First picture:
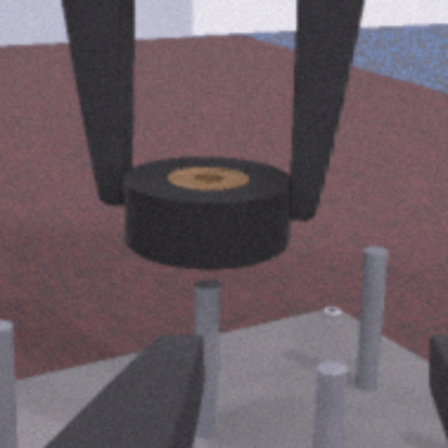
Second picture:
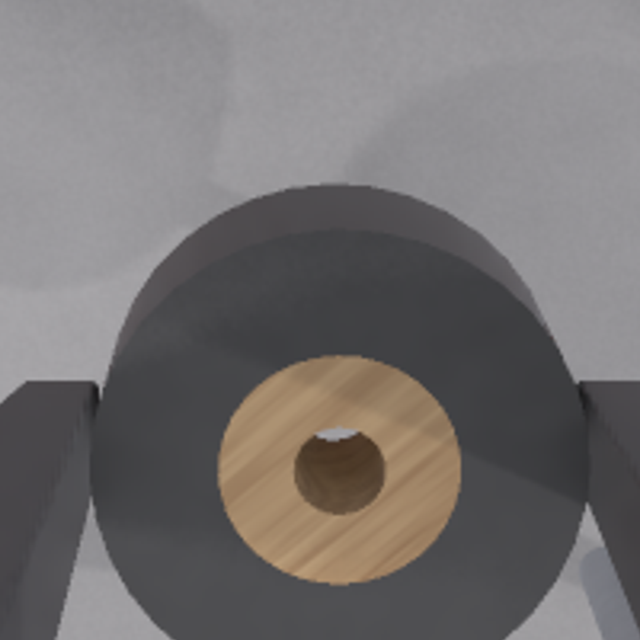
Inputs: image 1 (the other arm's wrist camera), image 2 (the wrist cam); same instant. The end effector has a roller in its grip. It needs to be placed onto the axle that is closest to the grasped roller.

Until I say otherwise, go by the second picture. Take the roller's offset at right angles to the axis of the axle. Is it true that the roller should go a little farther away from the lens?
Yes
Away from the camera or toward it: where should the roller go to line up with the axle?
Away from it
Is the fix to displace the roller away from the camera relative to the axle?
Yes
